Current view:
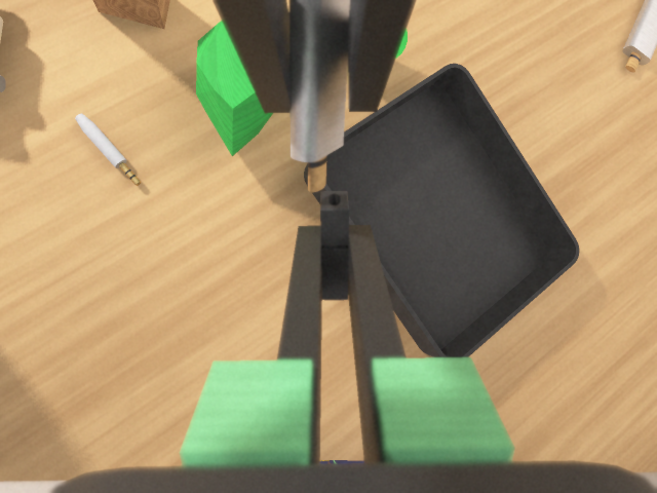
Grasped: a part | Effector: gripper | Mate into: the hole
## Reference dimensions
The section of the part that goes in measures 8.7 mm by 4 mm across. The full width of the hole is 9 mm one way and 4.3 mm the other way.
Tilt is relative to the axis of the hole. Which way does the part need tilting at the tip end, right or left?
Right
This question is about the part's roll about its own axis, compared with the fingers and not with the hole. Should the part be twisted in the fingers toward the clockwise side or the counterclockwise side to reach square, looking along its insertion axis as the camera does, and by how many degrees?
the counterclockwise side, 30 degrees
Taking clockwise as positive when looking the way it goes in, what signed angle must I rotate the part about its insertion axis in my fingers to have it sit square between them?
-30°
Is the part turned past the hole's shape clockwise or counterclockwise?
clockwise
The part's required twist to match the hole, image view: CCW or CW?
CCW
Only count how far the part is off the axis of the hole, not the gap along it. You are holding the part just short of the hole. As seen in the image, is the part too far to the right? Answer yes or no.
No
